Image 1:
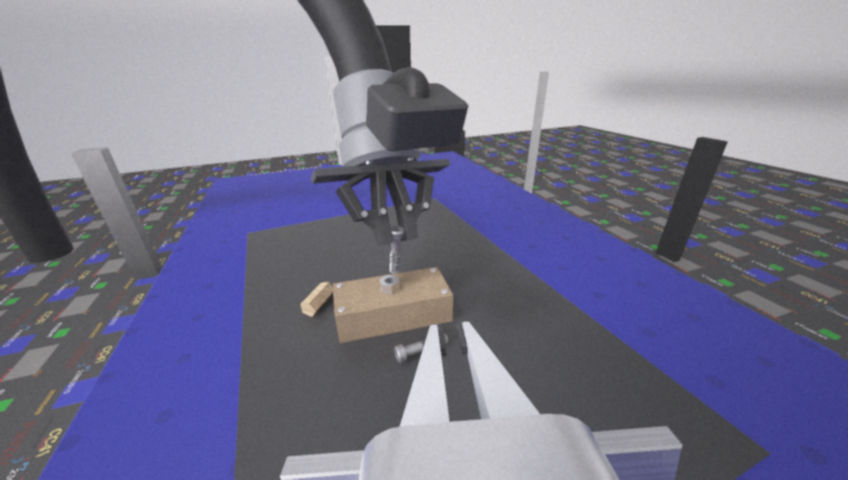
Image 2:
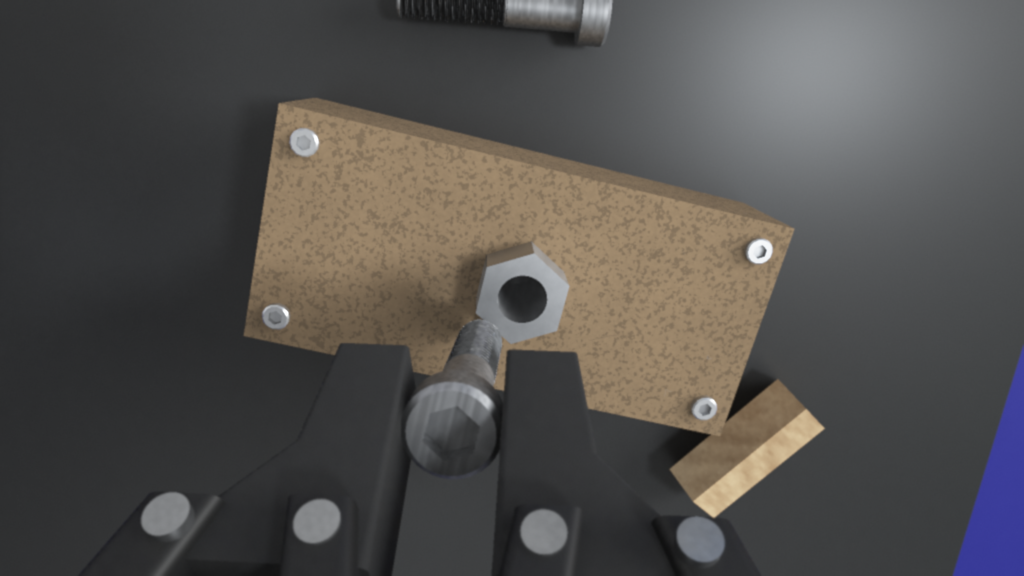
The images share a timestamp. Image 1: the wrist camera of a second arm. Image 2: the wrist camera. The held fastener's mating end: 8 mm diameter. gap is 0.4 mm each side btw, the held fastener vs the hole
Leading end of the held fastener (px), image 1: (394, 271)
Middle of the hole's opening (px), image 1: (389, 280)
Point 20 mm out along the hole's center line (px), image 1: (387, 260)
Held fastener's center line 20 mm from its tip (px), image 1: (395, 251)
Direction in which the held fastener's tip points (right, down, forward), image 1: [-0.08, 0.86, 0.51]
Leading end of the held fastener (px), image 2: (479, 340)
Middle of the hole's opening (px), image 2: (522, 299)
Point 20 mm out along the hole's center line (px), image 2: (528, 339)
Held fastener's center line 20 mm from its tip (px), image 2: (468, 377)
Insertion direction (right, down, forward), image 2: [-0.03, -0.28, 0.96]
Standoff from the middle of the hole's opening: 0.003 m
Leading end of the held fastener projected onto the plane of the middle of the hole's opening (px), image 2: (479, 334)
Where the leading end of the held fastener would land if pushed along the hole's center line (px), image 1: (394, 274)

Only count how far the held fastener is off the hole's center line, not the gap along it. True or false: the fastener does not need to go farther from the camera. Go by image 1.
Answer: True

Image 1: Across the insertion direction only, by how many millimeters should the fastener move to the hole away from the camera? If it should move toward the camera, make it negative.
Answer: -9 mm

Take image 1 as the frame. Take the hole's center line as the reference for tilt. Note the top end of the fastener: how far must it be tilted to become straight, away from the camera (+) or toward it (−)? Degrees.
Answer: 3.2°

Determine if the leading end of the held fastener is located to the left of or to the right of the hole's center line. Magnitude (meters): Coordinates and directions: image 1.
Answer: 0.005 m right

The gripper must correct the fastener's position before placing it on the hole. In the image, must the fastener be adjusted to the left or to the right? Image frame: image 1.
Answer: To the left

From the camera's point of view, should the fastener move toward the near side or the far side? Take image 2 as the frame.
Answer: Toward the near side.

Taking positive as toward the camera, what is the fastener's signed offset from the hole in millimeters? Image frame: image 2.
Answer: -6 mm

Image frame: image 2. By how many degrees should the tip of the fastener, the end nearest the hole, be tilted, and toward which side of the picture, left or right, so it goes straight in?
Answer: 4.0° to the left

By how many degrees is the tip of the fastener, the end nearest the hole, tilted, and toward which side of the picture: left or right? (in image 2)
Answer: 4.0° to the right
